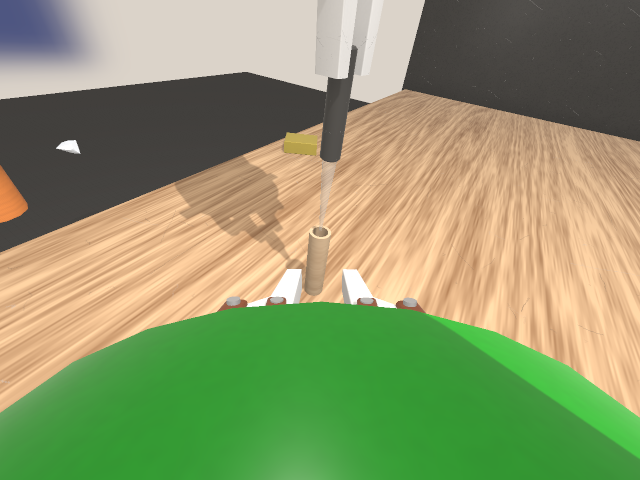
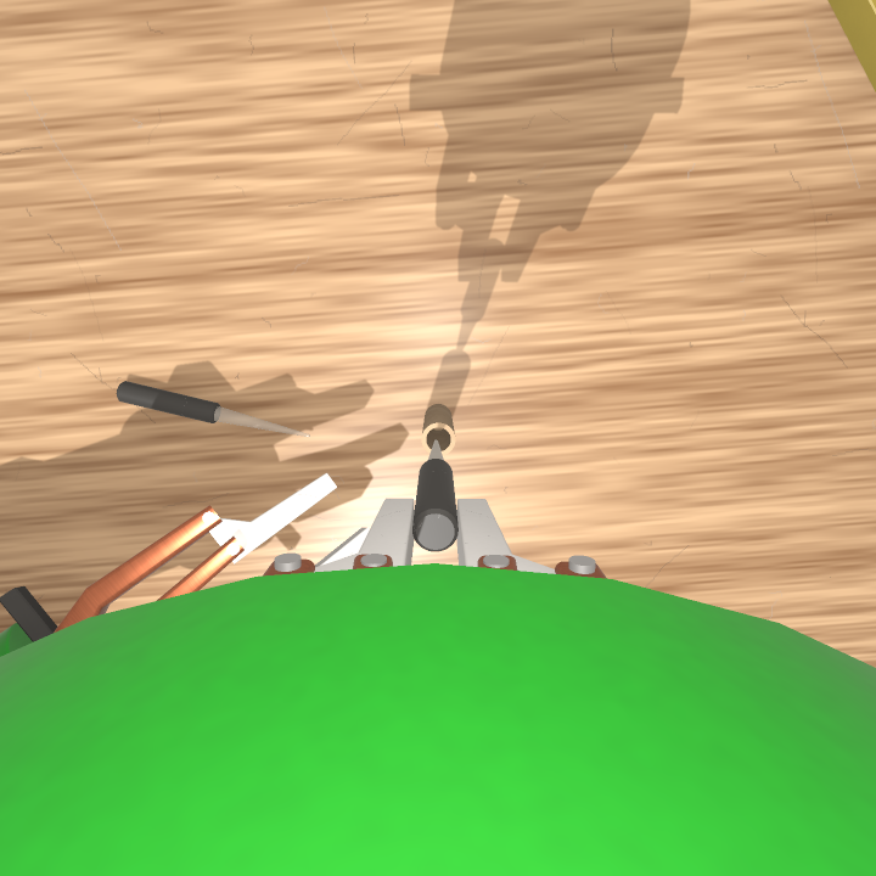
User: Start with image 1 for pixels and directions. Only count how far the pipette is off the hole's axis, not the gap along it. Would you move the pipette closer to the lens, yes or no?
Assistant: No
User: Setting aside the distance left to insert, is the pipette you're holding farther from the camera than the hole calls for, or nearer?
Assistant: Nearer
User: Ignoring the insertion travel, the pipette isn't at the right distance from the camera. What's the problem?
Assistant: It's too close to the camera.
